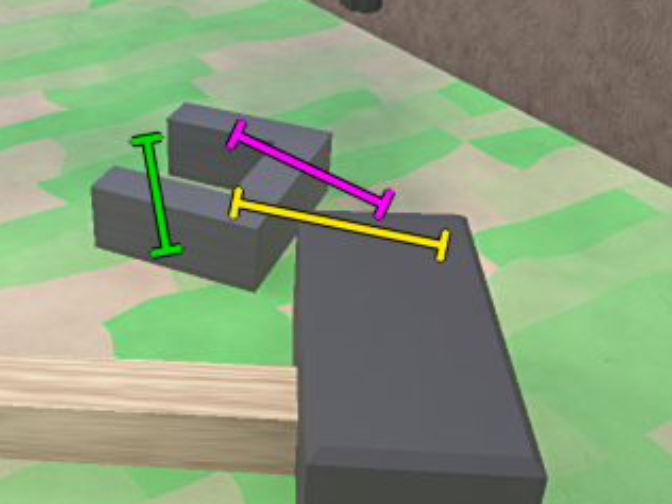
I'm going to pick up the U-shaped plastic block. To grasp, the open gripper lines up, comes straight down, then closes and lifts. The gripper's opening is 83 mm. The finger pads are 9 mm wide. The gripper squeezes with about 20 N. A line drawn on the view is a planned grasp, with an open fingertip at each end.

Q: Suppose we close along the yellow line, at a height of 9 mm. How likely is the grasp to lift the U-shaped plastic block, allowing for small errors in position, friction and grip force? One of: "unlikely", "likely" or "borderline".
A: likely
